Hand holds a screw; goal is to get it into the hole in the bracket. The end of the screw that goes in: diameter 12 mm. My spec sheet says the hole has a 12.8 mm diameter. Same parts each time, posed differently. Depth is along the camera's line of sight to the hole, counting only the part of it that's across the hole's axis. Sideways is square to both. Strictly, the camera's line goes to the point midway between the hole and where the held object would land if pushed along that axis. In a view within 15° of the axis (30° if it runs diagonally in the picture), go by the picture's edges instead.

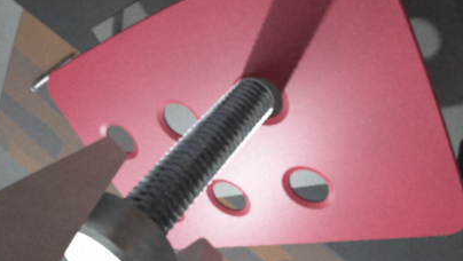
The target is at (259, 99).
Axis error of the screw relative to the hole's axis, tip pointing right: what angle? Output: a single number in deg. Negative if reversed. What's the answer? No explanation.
3
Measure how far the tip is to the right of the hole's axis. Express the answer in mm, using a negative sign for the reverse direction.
-2
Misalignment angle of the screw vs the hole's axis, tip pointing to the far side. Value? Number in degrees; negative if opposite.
-2

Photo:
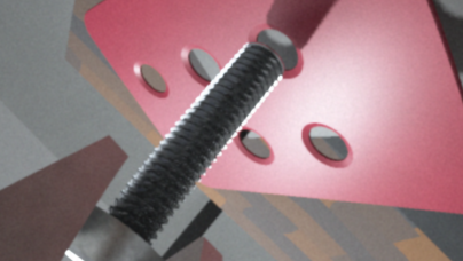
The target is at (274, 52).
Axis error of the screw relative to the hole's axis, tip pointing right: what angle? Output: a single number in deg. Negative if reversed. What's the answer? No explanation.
-5
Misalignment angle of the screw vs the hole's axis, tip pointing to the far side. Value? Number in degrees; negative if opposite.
-3

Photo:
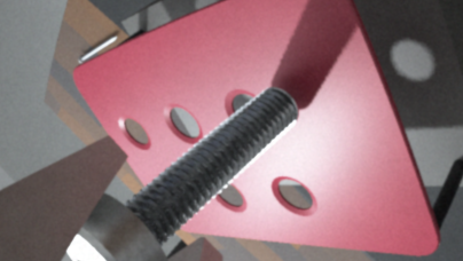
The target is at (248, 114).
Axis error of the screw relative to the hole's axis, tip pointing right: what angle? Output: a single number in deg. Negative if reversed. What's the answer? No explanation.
5
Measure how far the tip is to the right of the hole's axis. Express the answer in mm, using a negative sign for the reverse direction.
5
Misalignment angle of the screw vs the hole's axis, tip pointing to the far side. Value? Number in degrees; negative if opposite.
1

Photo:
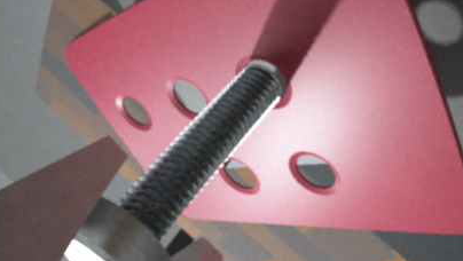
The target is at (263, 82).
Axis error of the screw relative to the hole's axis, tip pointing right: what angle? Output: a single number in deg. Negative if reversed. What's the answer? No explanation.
0
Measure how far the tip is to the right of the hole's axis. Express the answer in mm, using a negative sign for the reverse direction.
0
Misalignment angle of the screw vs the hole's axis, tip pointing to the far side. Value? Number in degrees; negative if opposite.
0

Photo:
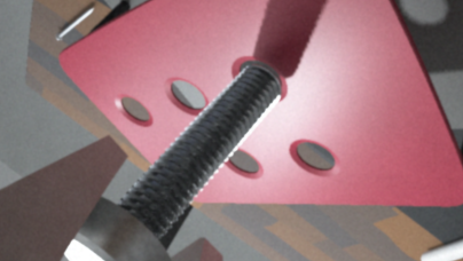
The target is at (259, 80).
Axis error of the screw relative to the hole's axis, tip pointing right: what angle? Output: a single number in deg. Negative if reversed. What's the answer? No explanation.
7
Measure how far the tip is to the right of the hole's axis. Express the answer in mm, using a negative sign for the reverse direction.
1
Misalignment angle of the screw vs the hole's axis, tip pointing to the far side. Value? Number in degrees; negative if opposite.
4

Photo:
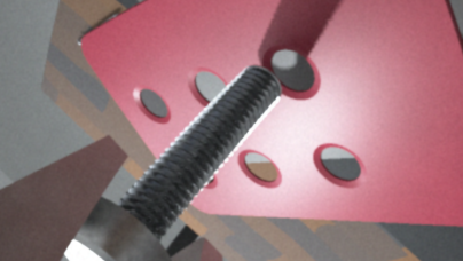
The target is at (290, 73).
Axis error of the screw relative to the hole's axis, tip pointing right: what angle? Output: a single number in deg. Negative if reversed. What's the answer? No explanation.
0
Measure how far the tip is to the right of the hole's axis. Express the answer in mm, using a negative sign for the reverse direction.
-3
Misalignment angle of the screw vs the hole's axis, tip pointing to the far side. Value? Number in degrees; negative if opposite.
0

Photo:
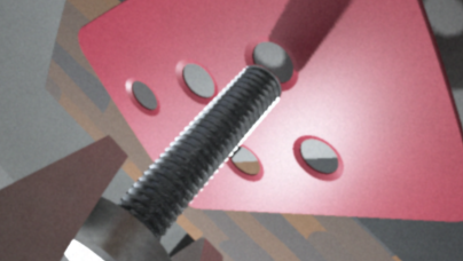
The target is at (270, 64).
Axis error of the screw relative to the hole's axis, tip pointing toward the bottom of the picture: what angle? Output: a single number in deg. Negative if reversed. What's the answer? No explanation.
-3
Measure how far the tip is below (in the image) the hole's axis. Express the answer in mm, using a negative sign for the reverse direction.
2
